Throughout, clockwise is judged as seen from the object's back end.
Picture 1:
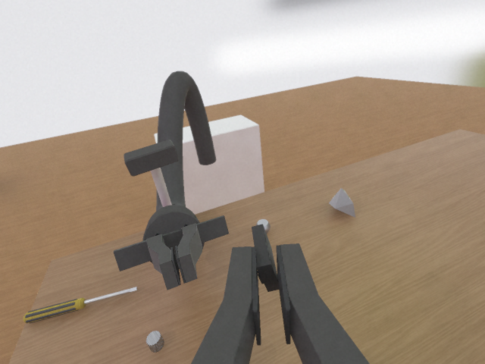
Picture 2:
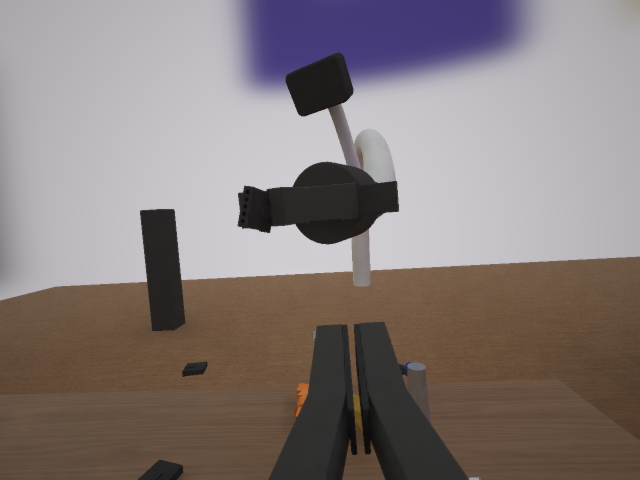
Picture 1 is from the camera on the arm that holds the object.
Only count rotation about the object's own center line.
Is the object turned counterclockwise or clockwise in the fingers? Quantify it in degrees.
Counterclockwise, 11°
